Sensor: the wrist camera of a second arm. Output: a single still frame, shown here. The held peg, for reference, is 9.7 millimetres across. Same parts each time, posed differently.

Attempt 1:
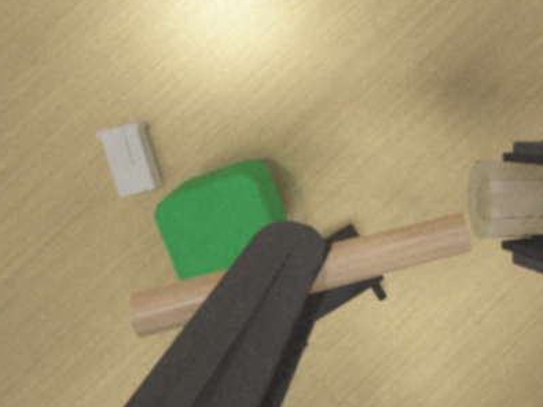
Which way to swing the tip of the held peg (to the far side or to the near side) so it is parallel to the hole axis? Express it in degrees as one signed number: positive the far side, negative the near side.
8

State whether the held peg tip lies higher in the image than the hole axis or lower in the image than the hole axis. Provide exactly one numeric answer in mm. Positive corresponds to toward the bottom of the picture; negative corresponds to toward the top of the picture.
7.6

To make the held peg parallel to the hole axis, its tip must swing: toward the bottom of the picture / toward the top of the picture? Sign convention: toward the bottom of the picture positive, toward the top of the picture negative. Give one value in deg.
11

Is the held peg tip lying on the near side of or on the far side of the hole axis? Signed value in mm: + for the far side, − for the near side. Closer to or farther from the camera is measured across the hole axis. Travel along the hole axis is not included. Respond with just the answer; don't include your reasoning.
-5.5

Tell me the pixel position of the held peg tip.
(465, 231)

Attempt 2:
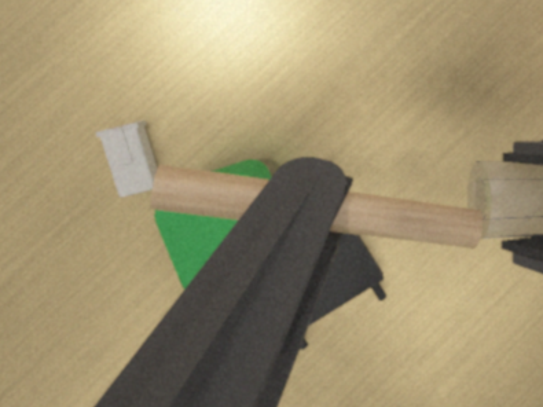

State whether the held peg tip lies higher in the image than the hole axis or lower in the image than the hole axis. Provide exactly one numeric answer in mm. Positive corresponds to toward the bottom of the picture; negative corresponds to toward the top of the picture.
7.2

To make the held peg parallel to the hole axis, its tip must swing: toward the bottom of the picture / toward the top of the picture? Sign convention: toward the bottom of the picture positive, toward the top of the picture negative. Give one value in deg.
-10

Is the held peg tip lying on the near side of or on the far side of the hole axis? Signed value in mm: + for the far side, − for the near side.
0.0

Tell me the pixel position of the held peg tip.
(476, 229)

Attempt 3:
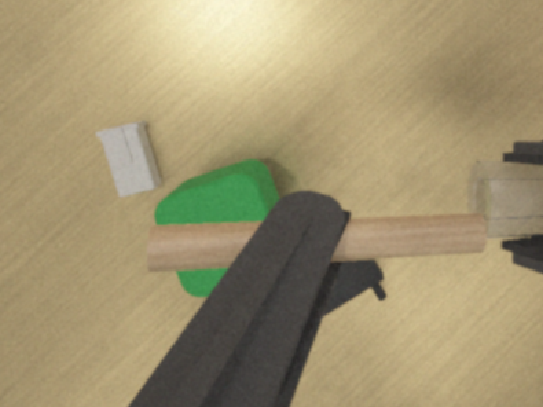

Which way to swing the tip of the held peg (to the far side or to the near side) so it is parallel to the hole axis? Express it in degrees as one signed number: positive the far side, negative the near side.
0

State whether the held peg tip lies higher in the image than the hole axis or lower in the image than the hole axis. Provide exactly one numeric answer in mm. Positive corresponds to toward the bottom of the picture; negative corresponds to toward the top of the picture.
8.2

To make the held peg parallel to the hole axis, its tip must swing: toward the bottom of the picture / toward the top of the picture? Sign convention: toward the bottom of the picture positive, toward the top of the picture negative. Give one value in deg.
0

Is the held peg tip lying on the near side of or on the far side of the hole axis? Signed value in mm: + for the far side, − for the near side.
-1.3

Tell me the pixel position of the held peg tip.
(480, 232)

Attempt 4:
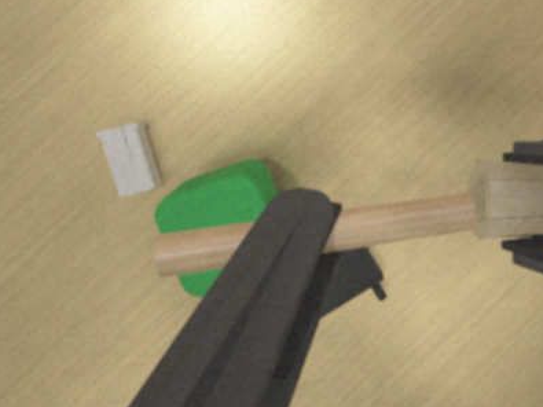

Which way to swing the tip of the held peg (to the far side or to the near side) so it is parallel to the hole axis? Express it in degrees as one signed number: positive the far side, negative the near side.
6

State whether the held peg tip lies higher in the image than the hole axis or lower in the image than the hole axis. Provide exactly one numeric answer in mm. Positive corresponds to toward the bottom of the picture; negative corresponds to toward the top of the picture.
2.8

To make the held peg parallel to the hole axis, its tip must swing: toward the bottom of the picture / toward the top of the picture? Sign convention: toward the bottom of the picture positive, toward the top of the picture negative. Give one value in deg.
6

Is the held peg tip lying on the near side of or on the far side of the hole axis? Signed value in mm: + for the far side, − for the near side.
3.5

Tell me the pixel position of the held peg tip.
(471, 211)

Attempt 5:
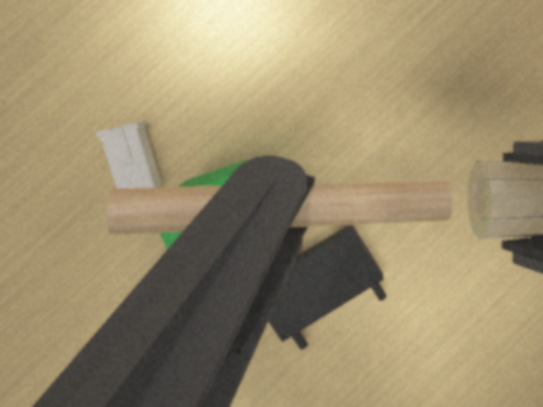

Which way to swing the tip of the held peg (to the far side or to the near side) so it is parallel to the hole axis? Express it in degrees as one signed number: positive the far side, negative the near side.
0

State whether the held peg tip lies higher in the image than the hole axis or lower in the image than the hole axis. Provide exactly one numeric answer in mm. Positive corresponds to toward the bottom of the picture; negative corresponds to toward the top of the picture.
0.0

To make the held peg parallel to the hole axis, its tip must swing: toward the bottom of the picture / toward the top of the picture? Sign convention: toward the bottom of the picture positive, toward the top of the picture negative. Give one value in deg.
0

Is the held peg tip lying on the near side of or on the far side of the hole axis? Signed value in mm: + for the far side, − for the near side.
0.0

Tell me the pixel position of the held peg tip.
(447, 200)
